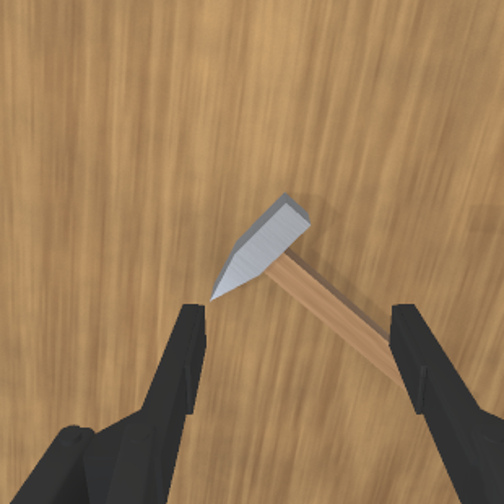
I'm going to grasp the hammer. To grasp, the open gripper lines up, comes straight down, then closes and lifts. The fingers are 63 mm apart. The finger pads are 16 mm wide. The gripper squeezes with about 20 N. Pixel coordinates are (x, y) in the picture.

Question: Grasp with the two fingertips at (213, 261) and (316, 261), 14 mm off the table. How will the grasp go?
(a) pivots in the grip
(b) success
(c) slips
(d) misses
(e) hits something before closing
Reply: b
